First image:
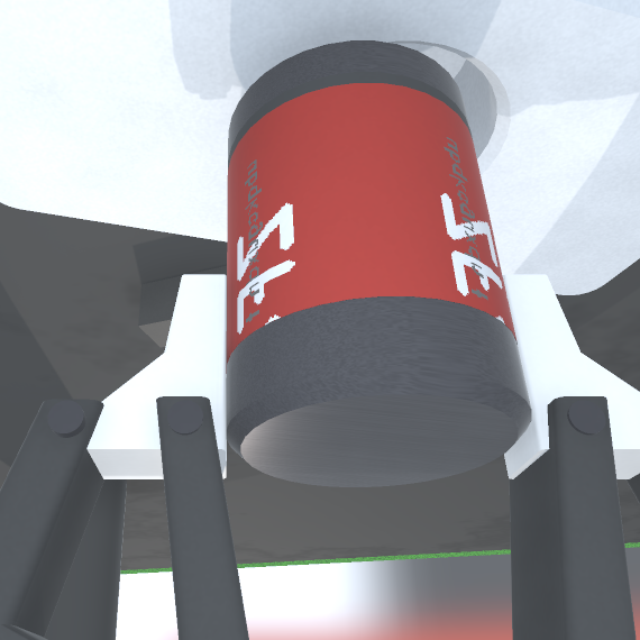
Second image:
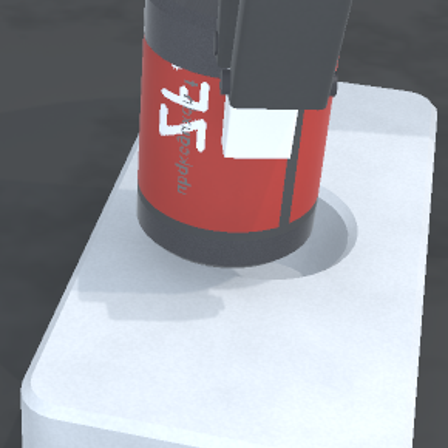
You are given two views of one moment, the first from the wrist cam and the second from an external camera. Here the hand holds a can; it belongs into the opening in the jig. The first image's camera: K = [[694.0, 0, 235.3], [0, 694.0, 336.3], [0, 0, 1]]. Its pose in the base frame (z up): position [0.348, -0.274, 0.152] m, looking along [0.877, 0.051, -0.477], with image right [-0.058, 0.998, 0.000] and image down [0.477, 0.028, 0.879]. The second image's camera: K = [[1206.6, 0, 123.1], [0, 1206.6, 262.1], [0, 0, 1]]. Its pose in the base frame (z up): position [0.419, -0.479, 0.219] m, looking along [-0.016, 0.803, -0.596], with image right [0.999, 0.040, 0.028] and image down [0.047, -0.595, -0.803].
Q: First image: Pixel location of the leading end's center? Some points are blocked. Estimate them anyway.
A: (343, 130)
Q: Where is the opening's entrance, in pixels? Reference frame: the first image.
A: (381, 144)
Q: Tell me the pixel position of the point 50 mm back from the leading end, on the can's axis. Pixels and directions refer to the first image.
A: (369, 392)
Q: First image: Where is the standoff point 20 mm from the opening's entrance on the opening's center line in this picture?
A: (392, 228)
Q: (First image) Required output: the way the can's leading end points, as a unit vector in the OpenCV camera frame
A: [0.00, -0.88, 0.48]
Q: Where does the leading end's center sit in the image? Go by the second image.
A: (224, 220)
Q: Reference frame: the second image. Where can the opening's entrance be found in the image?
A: (259, 220)
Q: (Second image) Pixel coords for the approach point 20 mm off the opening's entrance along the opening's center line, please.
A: (267, 148)
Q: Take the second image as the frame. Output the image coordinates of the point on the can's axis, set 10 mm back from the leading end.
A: (227, 184)
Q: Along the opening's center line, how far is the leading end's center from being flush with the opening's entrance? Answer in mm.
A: 6.1 mm
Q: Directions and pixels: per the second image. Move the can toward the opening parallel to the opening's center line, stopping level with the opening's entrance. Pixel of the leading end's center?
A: (222, 242)
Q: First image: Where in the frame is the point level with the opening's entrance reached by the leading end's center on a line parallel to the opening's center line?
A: (340, 106)
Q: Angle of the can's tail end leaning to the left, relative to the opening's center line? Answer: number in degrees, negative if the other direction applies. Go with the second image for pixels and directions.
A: 0
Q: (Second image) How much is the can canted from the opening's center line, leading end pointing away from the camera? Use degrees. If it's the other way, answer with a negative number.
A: 0
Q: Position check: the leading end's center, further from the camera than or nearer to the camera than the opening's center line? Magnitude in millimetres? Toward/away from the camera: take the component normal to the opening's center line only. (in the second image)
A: Nearer, 10.5 mm
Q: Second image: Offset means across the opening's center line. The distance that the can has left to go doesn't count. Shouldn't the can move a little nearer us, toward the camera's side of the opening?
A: No
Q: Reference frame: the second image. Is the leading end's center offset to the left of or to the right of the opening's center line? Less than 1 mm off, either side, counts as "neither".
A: Left
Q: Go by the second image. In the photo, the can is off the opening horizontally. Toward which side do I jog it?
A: The right side
